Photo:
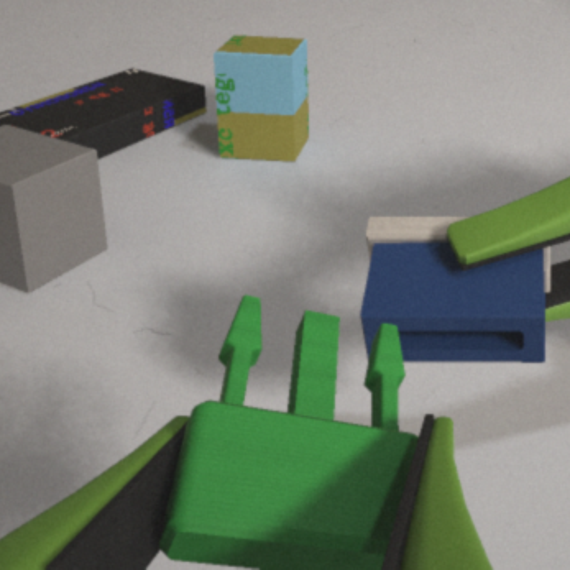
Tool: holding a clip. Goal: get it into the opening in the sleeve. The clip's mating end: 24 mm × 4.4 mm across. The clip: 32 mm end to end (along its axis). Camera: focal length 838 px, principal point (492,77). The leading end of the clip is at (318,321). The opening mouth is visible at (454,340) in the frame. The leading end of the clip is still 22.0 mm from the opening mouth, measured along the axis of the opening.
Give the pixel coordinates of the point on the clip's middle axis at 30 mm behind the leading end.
(299,541)

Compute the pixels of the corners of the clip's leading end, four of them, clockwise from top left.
(243,294), (398,325), (387,346), (234,316)

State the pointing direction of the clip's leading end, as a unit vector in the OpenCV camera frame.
[-0.11, -0.54, 0.83]

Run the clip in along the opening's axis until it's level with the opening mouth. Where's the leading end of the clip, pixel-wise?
(345,210)

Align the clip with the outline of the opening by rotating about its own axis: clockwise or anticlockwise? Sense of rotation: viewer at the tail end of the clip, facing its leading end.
anticlockwise

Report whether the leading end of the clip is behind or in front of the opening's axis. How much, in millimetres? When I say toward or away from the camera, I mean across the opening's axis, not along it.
in front, 27.9 mm

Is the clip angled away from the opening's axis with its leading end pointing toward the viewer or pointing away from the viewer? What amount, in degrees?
away, 2°

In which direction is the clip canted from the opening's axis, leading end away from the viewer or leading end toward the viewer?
away

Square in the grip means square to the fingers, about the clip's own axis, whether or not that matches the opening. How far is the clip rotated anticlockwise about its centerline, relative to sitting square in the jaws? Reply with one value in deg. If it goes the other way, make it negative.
-25

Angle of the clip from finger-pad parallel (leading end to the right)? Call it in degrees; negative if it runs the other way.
-8

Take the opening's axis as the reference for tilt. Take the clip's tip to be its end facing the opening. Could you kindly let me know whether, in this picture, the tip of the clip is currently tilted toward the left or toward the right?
The tip is tilted toward the left.

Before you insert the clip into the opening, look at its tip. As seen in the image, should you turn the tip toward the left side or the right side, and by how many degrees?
The right side, 7 degrees
